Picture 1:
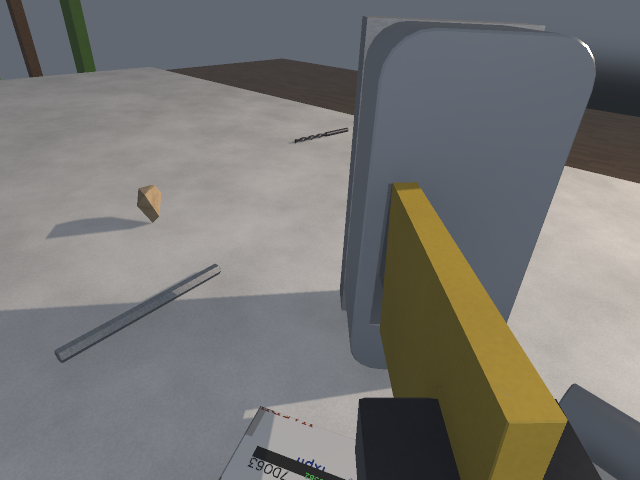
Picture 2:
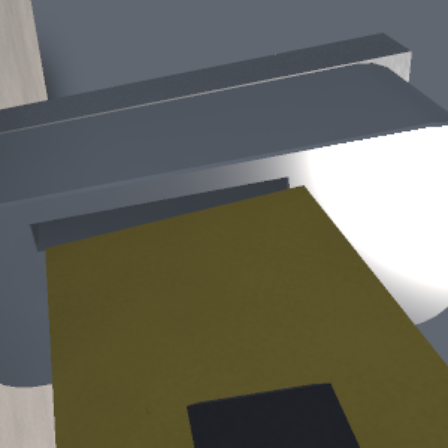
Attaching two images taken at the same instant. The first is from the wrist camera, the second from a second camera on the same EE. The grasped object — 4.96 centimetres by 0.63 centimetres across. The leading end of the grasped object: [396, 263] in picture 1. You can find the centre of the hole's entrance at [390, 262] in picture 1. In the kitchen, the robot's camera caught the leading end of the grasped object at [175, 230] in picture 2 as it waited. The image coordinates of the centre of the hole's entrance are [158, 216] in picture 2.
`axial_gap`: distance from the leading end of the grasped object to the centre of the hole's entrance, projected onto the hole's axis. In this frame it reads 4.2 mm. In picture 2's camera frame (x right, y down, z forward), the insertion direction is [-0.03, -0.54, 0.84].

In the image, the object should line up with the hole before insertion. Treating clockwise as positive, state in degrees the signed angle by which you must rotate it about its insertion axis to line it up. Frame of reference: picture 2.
+2°
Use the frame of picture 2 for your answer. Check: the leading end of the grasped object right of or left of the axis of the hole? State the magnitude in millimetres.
Right, 2 mm
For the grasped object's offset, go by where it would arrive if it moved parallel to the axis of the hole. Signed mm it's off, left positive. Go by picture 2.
-2 mm
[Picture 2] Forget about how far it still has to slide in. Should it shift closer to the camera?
Yes
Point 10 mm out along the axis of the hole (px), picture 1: [395, 282]
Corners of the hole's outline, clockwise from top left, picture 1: [389, 184], [414, 185], [390, 324], [370, 324]
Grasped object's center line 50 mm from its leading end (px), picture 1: [445, 409]
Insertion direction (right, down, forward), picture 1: [-0.01, -0.51, 0.86]
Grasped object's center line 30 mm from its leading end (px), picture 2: [218, 343]
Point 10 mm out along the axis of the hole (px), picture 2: [166, 247]
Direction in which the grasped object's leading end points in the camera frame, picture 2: [-0.07, -0.53, 0.85]
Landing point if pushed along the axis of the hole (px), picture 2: [171, 218]
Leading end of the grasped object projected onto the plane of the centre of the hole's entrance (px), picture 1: [393, 255]
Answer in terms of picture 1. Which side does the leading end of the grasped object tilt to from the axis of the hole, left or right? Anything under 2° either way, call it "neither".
neither
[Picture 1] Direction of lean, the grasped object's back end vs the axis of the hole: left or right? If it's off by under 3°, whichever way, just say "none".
none
